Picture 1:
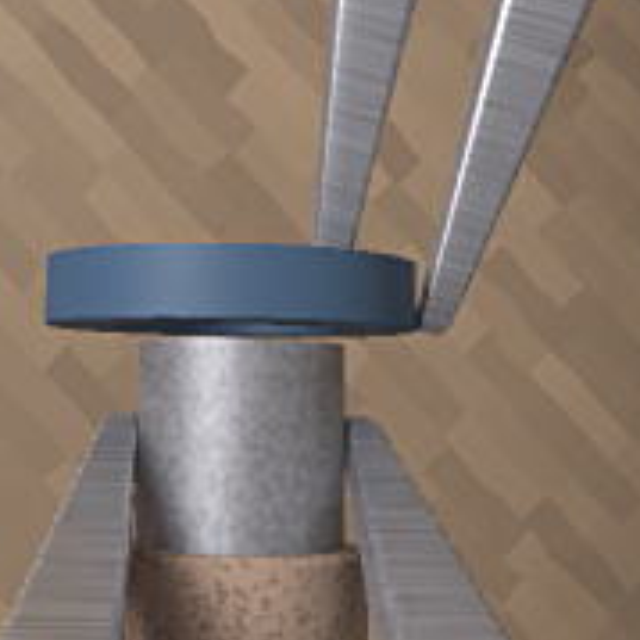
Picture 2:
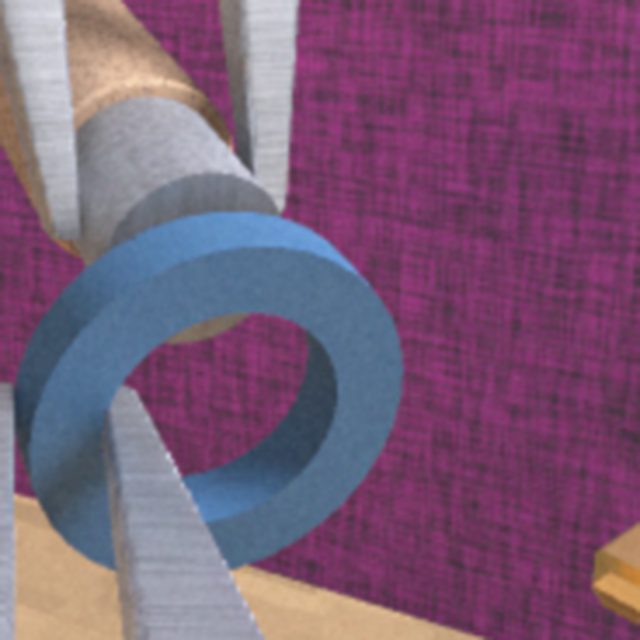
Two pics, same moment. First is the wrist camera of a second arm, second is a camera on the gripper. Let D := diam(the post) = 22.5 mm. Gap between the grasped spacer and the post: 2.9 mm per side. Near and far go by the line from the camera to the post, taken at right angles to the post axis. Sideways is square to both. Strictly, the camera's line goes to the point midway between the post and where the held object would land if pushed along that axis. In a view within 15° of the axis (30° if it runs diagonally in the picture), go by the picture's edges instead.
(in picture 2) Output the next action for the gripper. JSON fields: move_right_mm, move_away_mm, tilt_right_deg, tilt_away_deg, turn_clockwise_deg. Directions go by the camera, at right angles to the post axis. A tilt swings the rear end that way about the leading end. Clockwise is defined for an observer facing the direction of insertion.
{"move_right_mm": 7.4, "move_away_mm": -12.9, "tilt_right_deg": 0, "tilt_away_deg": 0, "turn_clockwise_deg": 0}
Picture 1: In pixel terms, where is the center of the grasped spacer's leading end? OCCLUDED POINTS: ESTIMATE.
(229, 329)
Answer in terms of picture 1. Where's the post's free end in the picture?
(242, 343)
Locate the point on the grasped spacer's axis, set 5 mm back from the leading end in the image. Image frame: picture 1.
(230, 287)
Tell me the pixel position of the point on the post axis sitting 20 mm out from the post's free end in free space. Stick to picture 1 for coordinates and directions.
(244, 163)
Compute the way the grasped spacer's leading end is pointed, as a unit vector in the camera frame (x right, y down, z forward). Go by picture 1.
[-0.02, 0.97, -0.25]
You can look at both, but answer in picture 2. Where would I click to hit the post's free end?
(195, 260)
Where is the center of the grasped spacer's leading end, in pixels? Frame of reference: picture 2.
(196, 378)
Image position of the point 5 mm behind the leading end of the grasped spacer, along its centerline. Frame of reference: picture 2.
(212, 404)
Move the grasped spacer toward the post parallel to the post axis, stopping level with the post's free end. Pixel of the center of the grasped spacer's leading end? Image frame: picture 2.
(190, 367)
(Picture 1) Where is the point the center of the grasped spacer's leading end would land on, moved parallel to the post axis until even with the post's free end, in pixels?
(229, 347)
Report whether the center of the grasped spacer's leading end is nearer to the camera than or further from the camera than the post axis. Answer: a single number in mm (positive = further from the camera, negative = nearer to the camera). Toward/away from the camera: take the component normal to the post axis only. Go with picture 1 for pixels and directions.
15
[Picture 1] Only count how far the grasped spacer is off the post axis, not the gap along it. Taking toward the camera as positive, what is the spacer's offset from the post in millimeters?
-15 mm
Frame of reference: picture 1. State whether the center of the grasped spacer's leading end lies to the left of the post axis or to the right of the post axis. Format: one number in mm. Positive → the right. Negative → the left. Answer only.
-1
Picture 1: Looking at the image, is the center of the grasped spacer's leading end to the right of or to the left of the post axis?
Left
